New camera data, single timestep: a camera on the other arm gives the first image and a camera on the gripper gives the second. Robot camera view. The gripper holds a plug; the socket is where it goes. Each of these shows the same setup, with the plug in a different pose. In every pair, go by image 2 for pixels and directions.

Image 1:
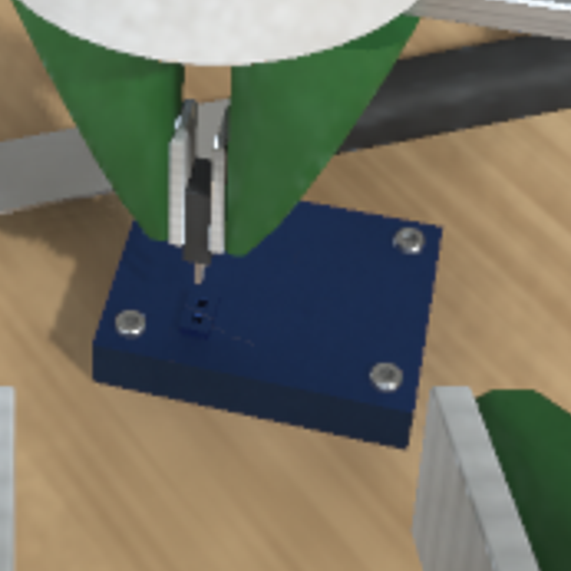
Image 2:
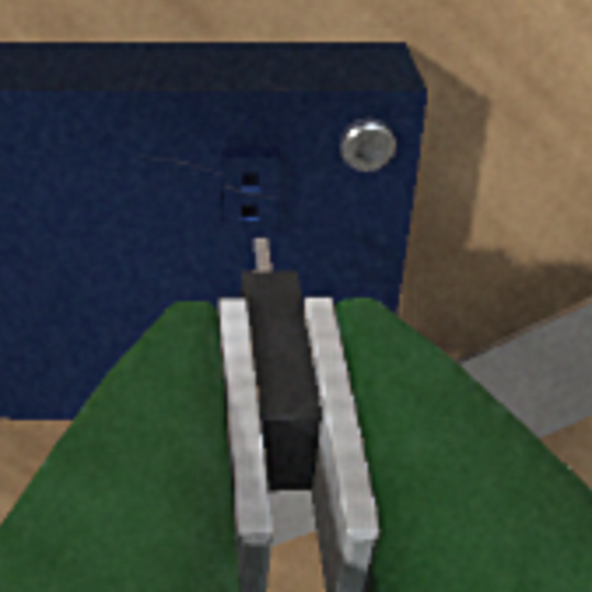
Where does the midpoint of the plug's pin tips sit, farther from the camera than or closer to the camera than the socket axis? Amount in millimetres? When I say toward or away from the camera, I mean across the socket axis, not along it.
0.0 mm
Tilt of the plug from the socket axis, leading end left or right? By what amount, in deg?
0°
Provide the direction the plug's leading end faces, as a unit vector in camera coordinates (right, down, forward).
[0.00, -0.44, 0.90]

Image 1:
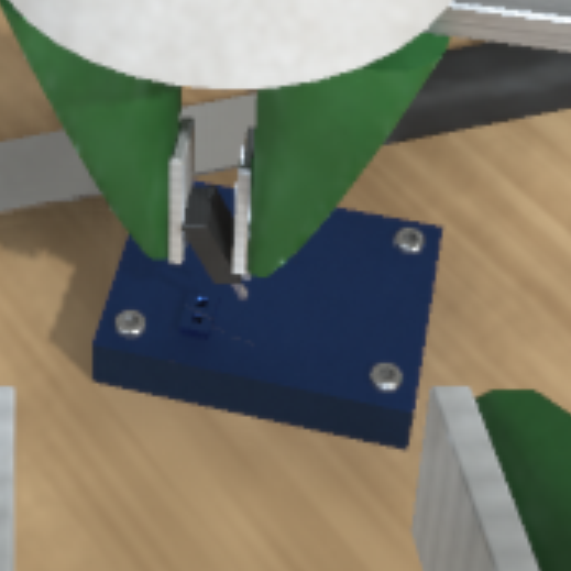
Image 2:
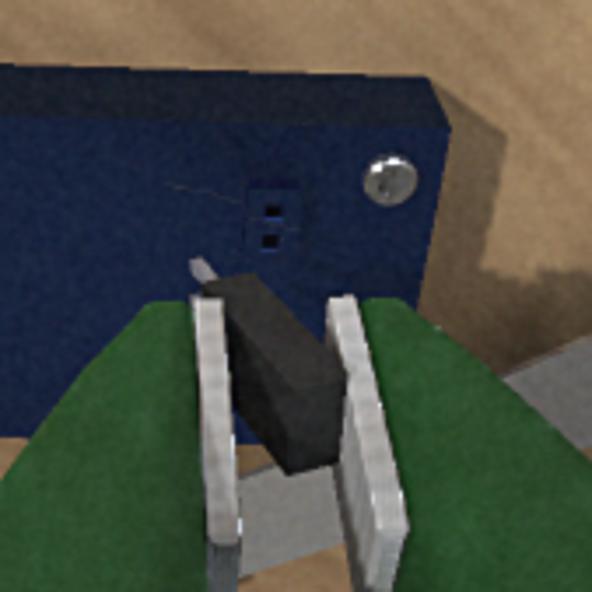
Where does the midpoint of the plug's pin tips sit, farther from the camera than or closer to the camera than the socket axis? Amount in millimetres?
2.0 mm closer
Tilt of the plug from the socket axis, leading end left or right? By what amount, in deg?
20° left
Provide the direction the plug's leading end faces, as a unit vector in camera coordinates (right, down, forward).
[-0.32, -0.27, 0.91]

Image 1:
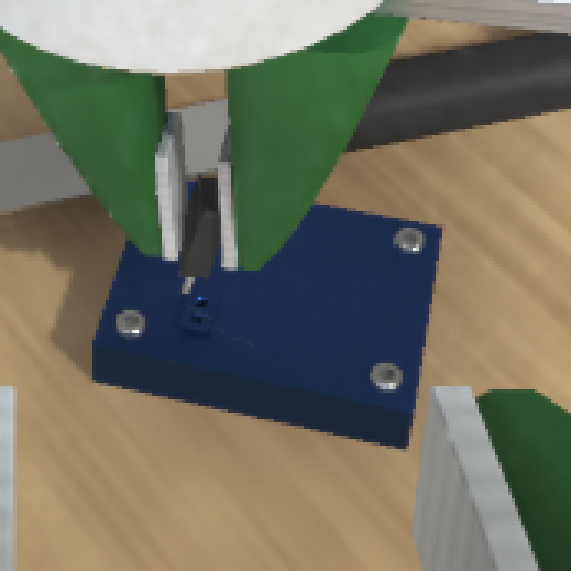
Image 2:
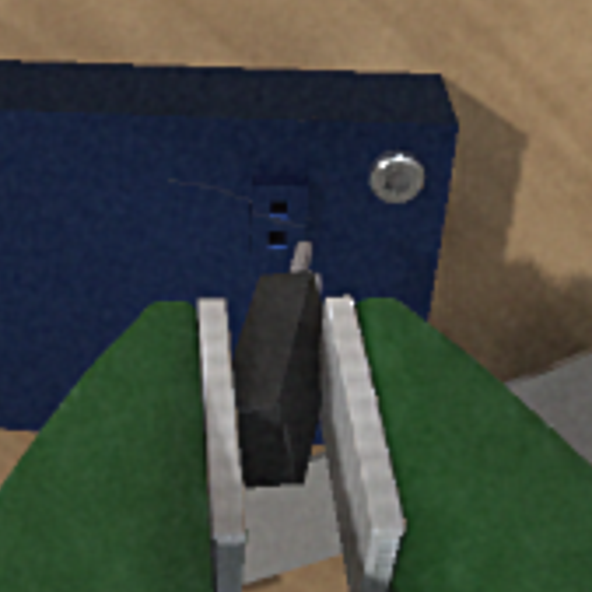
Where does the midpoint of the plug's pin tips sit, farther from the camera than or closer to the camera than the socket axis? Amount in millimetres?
1.8 mm closer
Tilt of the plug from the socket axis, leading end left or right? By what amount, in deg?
11° right
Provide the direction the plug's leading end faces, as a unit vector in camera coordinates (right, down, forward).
[0.26, -0.40, 0.88]
